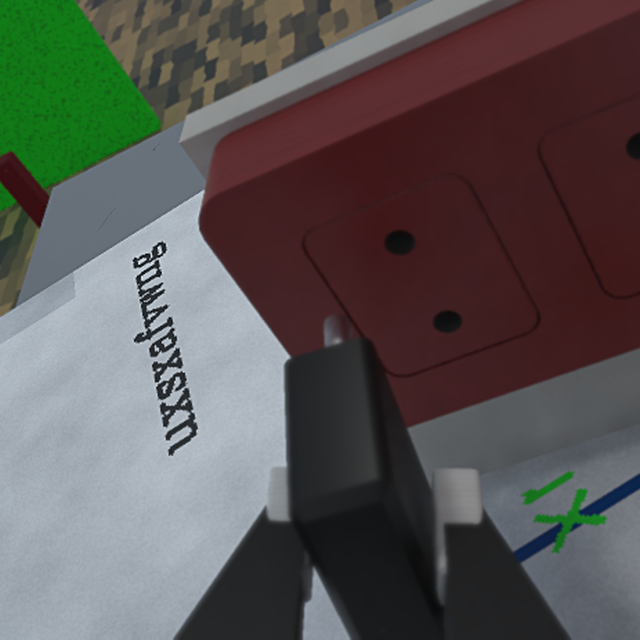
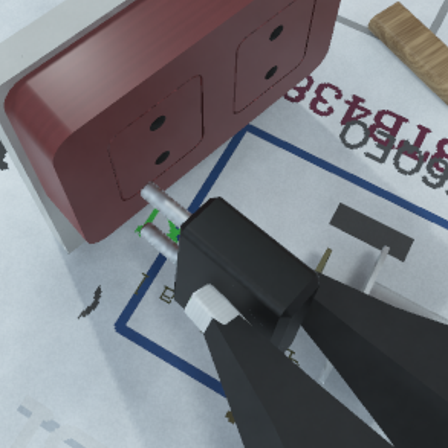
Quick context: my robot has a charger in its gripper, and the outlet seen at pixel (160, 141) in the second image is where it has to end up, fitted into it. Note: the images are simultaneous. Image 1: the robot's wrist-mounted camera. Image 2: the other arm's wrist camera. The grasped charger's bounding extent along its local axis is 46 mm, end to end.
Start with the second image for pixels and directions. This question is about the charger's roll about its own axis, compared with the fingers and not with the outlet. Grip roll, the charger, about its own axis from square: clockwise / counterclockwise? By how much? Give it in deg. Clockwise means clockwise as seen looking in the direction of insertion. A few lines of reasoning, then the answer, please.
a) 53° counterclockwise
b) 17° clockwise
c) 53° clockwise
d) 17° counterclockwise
Across its tip, its midline runs from (139, 213) to (151, 203)
Square in the fingers, that would run from (139, 212) to (150, 205)
So it's rolled about 17° counterclockwise
Answer: d
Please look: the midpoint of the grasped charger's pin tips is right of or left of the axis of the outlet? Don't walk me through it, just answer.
left
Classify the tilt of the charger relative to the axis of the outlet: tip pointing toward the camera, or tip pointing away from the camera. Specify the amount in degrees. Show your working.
Tip at (145, 208)
30 mm back along its center line: (236, 286)
If it were straight, that would be at (227, 297)
The difference has a component of 0.1 px toward the camera
At about 0.83 px/mm, that's 0.1 / 0.83 = 0.1 mm
Its back end leans asin(0.1 / 30) = 0° that way
Answer: 0°
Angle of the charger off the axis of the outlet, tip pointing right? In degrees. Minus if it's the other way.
-7
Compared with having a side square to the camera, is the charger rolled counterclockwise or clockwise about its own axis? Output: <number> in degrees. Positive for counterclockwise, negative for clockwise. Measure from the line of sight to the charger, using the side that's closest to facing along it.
-24
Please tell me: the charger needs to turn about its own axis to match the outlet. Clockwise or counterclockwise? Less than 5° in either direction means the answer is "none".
counterclockwise
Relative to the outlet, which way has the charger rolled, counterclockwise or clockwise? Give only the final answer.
clockwise
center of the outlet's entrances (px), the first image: (424, 283)
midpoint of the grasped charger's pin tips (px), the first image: (355, 366)
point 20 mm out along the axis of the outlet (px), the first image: (430, 366)
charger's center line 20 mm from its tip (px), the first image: (365, 453)
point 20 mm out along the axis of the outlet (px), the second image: (212, 194)
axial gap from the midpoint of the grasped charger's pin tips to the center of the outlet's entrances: 10.8 mm
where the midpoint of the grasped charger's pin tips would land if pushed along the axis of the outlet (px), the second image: (118, 179)
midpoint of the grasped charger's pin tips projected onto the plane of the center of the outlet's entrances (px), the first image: (355, 322)
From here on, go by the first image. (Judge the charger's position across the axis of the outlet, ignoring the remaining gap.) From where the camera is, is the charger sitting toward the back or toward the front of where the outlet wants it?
back
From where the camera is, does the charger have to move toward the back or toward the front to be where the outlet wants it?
front
